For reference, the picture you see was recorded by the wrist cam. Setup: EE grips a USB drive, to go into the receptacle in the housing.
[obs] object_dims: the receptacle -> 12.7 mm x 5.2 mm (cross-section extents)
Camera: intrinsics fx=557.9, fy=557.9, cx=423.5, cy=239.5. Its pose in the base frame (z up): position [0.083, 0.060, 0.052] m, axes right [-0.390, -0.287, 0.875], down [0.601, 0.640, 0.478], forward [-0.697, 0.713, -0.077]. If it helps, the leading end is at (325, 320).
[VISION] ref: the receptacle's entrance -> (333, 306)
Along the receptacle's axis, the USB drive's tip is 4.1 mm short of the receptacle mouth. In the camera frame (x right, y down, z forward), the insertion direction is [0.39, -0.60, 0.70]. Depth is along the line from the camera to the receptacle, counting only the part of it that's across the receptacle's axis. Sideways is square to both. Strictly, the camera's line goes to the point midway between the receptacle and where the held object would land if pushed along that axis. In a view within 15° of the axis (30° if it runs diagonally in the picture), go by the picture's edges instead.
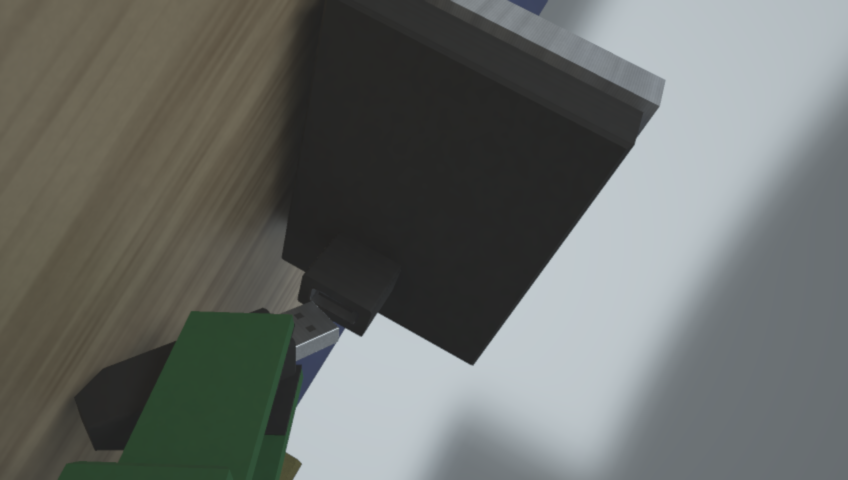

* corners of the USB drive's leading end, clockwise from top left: (312, 300), (339, 327), (339, 341), (312, 314)
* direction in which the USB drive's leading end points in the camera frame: [0.75, -0.28, 0.60]
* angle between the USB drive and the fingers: 49 degrees
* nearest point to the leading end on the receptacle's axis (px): (324, 318)
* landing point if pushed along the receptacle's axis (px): (334, 308)
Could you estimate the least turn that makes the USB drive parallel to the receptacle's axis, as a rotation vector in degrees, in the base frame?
[0, -28, 2]
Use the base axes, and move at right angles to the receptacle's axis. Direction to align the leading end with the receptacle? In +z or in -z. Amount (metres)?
0.000 m
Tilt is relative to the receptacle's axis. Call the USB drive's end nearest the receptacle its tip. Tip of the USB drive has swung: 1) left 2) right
2
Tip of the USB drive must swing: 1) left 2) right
1
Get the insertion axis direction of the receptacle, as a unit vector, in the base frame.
[-1.00, 0.00, 0.00]
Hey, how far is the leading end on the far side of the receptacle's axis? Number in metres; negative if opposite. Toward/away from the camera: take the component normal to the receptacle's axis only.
0.001
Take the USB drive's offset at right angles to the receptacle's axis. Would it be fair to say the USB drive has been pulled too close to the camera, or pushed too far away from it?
pushed
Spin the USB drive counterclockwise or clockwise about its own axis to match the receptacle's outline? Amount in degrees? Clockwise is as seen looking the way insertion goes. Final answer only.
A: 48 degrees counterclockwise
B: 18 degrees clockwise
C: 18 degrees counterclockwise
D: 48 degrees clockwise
B
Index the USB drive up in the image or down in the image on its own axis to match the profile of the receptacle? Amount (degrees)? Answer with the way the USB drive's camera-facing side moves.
down, 18 degrees
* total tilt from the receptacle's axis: 29 degrees
